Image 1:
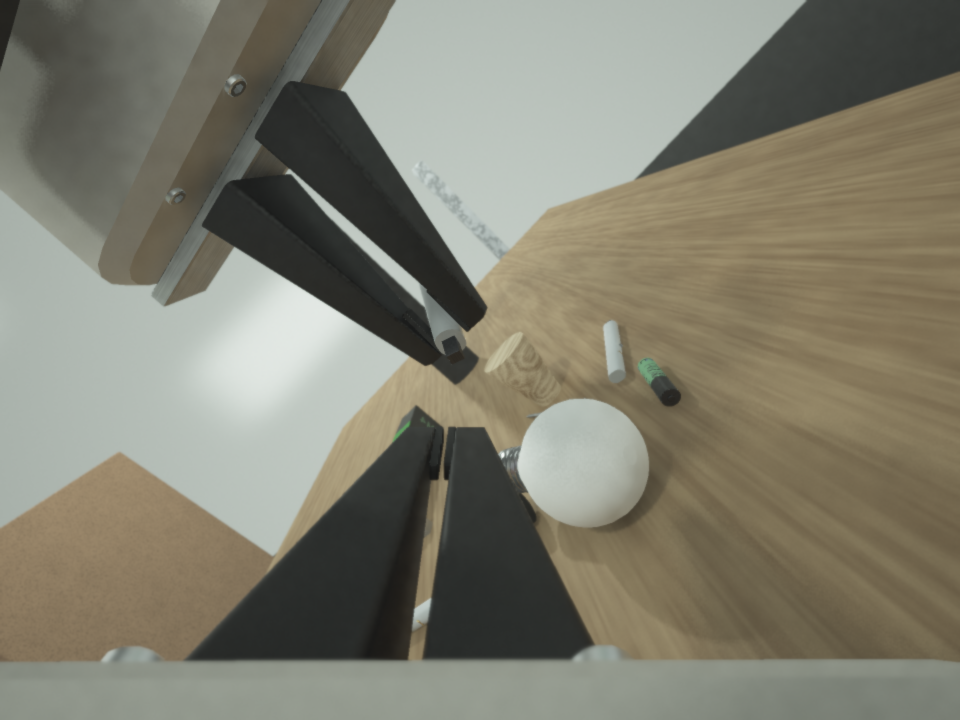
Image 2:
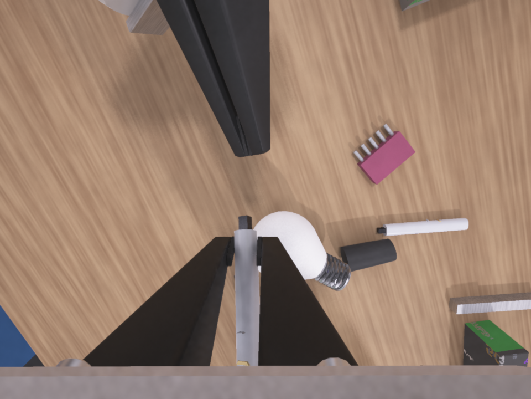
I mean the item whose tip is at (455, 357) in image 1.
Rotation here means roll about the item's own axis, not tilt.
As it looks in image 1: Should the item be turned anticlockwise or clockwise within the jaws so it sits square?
anticlockwise

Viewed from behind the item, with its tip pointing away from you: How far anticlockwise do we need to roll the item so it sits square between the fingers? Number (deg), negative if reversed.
-25

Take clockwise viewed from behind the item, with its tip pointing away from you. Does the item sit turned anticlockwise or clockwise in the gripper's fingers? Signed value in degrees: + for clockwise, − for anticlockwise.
-25
